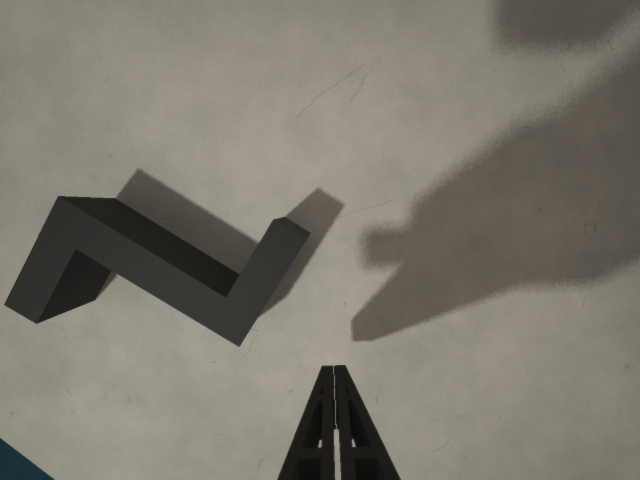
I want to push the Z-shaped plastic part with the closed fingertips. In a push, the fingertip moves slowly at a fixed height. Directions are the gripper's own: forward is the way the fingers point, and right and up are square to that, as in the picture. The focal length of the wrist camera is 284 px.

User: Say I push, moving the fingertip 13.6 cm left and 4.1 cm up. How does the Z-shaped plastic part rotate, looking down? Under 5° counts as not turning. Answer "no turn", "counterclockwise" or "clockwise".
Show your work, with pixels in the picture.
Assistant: The push goes from (334, 377) to (20, 297).
In the picture, it goes mostly left.
The center of mass is at (171, 265). Projected to the push's height, it's at (157, 271).
The push's line passes below the center of mass.
Pushing left, below the center of mass, turns it clockwise.
Answer: clockwise
